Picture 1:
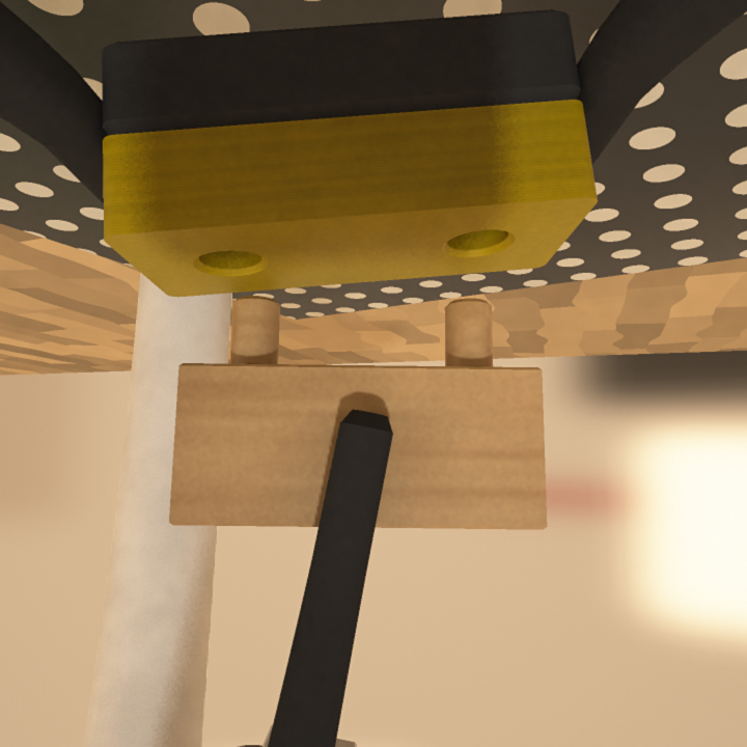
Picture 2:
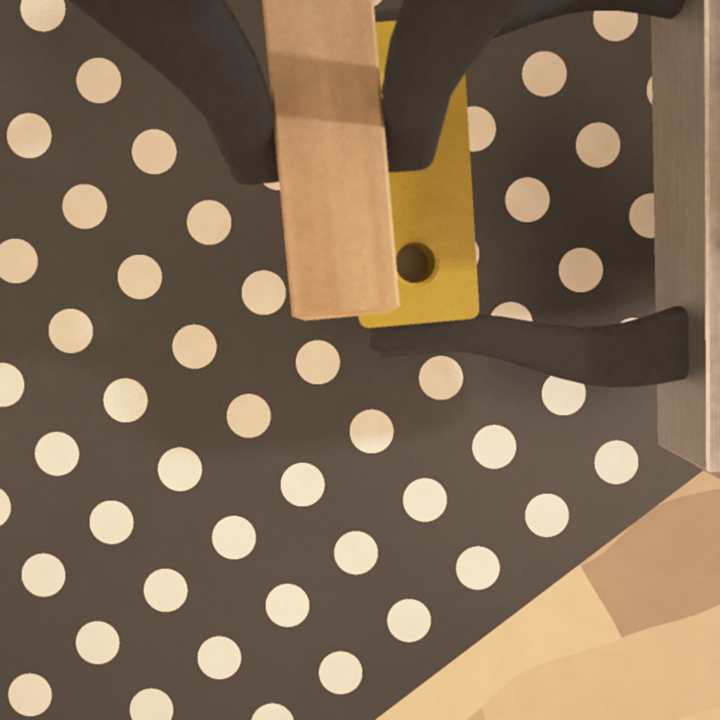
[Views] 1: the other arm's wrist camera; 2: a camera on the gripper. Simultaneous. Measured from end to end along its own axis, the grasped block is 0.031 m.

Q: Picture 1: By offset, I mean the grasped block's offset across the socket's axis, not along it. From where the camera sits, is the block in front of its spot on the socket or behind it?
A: behind
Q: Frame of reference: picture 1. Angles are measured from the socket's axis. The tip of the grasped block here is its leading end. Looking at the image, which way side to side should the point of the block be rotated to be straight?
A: Left
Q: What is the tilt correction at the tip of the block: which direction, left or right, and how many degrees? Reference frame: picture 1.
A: Left, 6°
